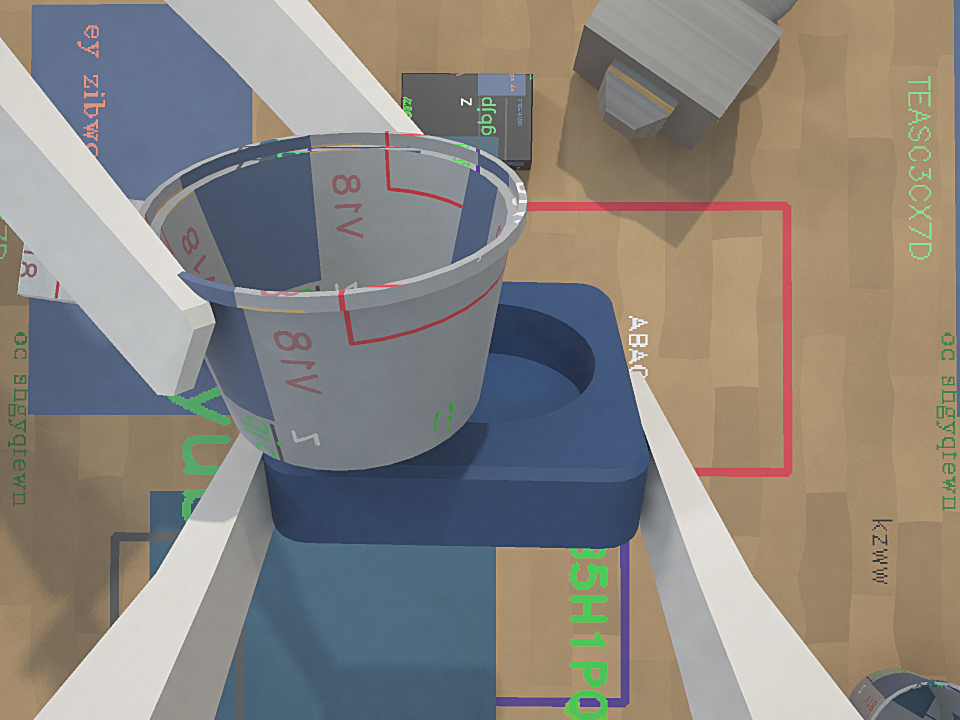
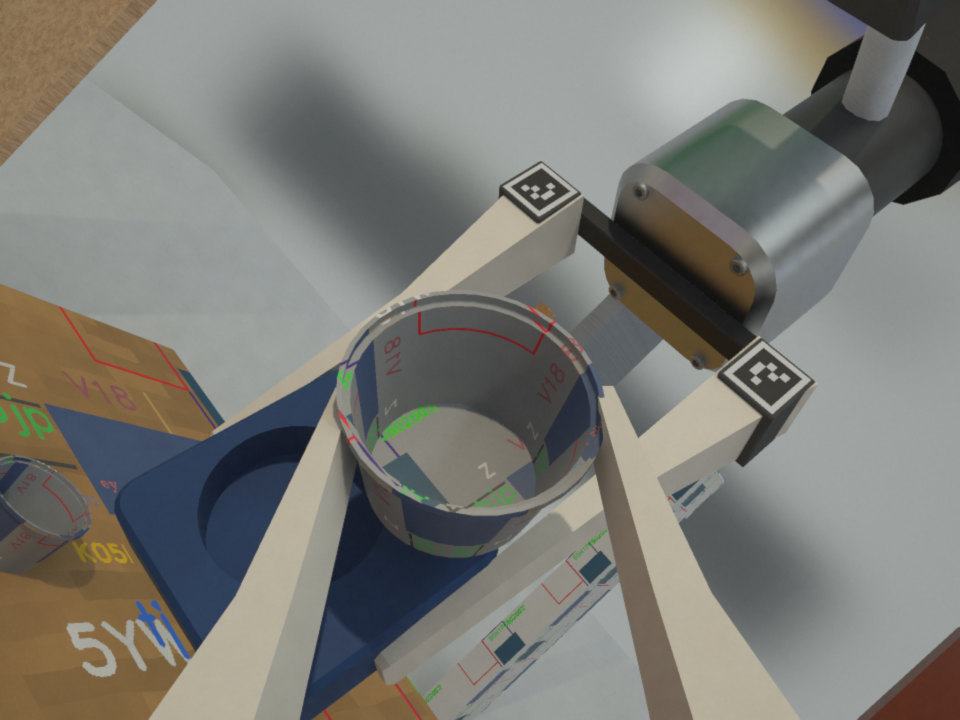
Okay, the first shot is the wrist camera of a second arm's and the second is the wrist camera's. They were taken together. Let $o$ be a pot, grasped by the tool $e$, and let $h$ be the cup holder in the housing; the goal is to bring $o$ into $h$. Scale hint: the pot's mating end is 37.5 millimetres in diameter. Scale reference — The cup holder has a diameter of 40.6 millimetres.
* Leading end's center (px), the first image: (358, 386)
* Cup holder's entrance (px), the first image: (486, 356)
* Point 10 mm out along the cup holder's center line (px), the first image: (488, 310)
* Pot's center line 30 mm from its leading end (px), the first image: (336, 204)
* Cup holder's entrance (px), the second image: (293, 503)
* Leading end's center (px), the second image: (452, 474)
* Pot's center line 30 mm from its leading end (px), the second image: (473, 394)
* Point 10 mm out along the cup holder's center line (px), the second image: (290, 481)
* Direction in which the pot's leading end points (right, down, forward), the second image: [-0.15, 0.61, 0.78]
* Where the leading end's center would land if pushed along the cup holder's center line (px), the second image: (448, 502)
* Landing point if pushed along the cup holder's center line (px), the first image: (362, 448)
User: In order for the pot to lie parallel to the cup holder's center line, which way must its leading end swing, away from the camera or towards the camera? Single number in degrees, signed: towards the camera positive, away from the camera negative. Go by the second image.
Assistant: 0
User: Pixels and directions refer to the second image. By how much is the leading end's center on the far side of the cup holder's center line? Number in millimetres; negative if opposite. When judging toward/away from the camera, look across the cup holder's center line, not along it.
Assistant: 0.1
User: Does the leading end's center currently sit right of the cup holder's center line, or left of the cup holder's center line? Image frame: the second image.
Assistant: Right
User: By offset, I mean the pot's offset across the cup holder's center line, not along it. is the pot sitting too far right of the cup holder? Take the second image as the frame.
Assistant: yes
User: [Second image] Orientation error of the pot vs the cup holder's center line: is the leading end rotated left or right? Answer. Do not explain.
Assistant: Left
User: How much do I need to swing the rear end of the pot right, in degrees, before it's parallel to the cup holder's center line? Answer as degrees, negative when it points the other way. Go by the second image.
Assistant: -3
